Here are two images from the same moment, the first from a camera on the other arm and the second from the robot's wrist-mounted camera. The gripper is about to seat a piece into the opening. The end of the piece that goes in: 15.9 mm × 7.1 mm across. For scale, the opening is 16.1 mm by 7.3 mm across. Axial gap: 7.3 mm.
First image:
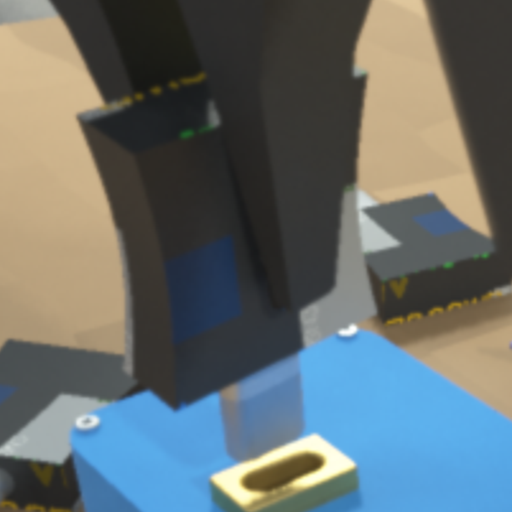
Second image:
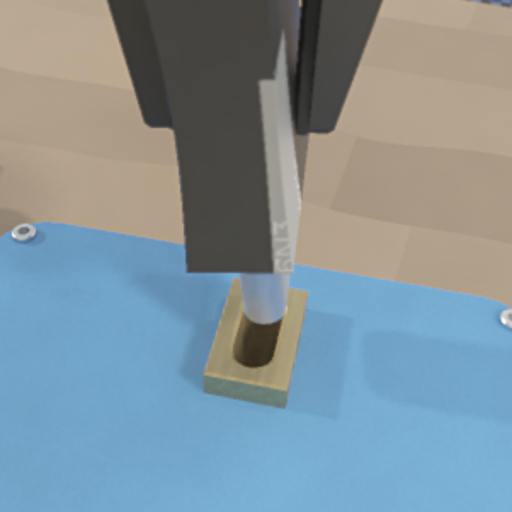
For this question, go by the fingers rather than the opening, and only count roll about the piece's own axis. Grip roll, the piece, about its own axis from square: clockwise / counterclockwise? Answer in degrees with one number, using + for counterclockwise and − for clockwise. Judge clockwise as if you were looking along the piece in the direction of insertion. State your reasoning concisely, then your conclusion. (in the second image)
Across its bottom, its midline runs from (248,292) to (287,293)
Square in the fingers, that would run from (248,293) to (287,291)
So it's rolled about 7° clockwise
=> -7
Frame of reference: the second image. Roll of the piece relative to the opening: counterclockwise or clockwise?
counterclockwise
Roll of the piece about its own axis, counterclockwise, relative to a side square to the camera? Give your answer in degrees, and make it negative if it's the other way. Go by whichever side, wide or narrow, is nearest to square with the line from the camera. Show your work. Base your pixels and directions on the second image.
Across its bottom, its midline runs from (248,292) to (287,293)
Square to the camera, that would run from (248,294) to (287,290)
So it's rolled about 10° clockwise
=> -10
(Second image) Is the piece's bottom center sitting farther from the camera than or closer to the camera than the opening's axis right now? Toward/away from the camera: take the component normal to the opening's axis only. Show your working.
The second image: bottom at (267,292), opening at (258,329)
The first image: bottom at (266,440), opening at (283,471)
Let g be the gap along the axis, d the offset away from the second image's camera, and s the offset to the right in the second image
s ≈ 1.2 mm
In the second image it looks 6.3 mm out along the axis: 0.65 g + 0.76 d = 6.3
In the first image it looks 6.0 mm out along the axis: 0.83 g - 0.32 d + 0.45 s = 6.0
Solving: g = 7.4 mm, d = 2.0 mm
=> farther
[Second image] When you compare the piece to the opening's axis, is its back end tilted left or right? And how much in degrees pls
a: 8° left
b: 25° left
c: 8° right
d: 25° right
a
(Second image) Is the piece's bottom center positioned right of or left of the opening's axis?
right
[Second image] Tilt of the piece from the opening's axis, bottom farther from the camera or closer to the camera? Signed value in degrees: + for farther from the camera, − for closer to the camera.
-4
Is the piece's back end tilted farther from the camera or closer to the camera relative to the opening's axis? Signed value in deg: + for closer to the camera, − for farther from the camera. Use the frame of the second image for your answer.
-4
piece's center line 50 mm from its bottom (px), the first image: (241,207)
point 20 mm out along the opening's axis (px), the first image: (272,379)
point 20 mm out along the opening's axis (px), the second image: (264,247)
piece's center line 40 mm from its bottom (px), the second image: (246,85)
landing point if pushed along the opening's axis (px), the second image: (265,320)
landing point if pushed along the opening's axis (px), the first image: (270,473)
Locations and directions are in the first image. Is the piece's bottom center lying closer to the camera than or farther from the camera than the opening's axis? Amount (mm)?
closer, 0.3 mm
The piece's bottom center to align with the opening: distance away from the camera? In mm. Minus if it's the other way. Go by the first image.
0.3
